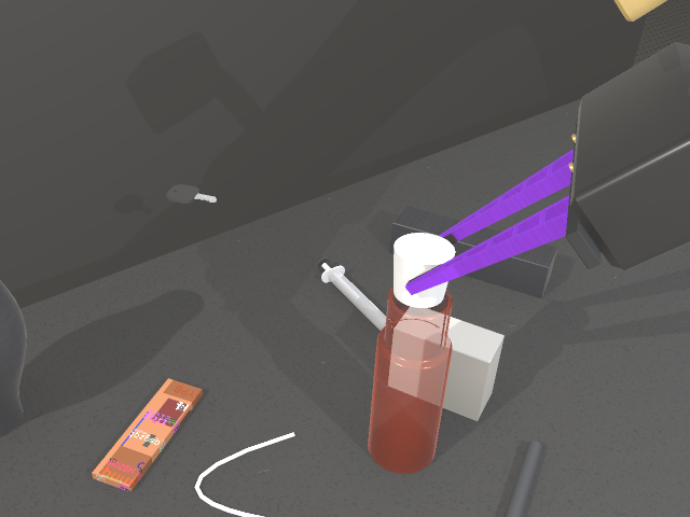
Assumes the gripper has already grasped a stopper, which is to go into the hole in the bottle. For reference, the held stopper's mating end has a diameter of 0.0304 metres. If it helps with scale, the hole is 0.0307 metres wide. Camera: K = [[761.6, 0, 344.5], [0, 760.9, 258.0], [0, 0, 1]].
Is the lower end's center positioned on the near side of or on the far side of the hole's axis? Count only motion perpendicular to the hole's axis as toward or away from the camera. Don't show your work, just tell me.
Far side
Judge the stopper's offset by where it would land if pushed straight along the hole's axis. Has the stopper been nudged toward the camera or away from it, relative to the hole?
Away from it
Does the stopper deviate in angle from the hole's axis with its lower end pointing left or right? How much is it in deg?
0 degrees
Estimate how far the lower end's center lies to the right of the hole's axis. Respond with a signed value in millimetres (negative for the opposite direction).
-1
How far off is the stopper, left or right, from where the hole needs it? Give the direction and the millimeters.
1 mm left
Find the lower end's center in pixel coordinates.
(418, 293)
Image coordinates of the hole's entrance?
(420, 298)
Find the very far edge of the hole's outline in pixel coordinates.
(422, 281)
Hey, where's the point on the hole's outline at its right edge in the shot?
(448, 301)
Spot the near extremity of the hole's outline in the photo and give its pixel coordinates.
(418, 316)
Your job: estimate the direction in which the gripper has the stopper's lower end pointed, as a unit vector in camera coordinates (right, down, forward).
[-0.05, 0.84, 0.54]
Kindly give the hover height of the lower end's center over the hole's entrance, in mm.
1 mm
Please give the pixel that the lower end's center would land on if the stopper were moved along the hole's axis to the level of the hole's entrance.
(418, 295)
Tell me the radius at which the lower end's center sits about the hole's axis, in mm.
3 mm
